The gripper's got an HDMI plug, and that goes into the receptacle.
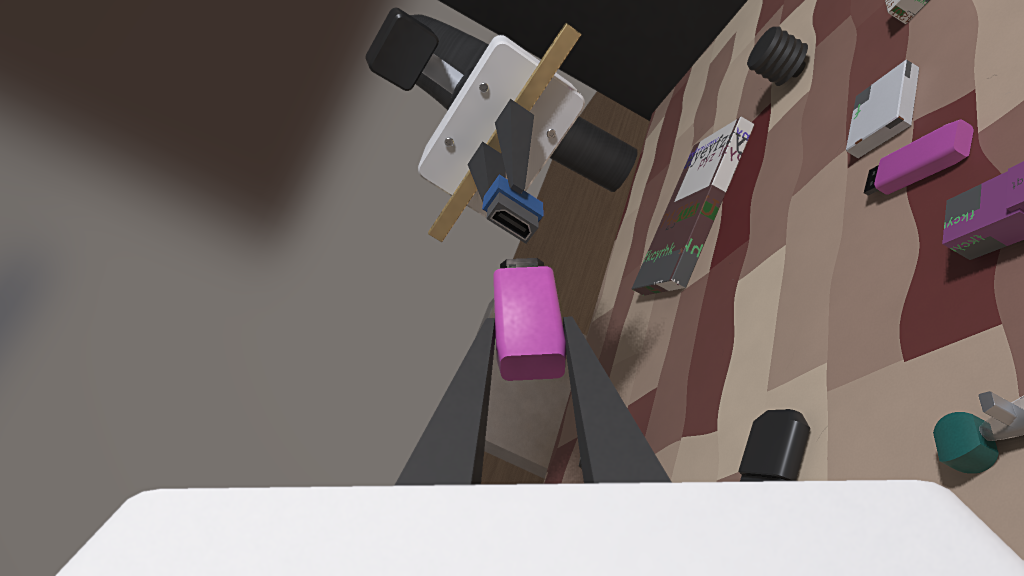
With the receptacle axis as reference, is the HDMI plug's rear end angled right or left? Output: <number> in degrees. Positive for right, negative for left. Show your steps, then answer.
Tip at (521, 264)
50 mm back along its center line: (532, 365)
If it were straight, that would be at (521, 351)
The difference has a component of 11.9 px right
At about 3.91 px/mm, that's 11.9 / 3.91 = 3.0 mm
Its rear end leans asin(3.0 / 50) = 3° that way, so its tip points left
Answer: 3
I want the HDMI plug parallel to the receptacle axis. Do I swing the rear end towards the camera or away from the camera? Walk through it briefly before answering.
Tip at (521, 264)
50 mm back along its center line: (532, 365)
If it were straight, that would be at (521, 351)
The difference has a component of 14.1 px away from the camera
At about 3.25 px/mm, that's 14.1 / 3.25 = 4.3 mm
Its rear end leans asin(4.3 / 50) = 5° that way, so its tip points towards the camera
Answer: towards
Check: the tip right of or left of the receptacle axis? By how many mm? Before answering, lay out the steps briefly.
Tip at (521, 264), receptacle at (512, 223)
Gap along the axis ≈ 29.3 mm
Pushed straight in, it lands at (522, 227)
Its miss has a component of 9.7 px right
Scale that way ≈ 2.8 px/mm
Offset = 9.7 / 2.8 = 3.5 mm
Answer: 3.5 mm right
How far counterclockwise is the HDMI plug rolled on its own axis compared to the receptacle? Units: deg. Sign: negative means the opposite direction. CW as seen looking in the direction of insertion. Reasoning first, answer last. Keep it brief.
Across its tip, its midline runs from (499, 265) to (543, 263)
Matched to the receptacle, that would run from (503, 253) to (539, 274)
So it's rolled about 36° counterclockwise
Answer: 36
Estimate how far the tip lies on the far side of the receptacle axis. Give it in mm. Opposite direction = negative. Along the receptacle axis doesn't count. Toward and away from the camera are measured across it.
1.6
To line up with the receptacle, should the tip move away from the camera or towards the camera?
towards
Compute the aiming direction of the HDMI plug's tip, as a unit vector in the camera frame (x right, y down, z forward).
[-0.04, -0.55, 0.83]
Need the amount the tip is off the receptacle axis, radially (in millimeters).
3.8
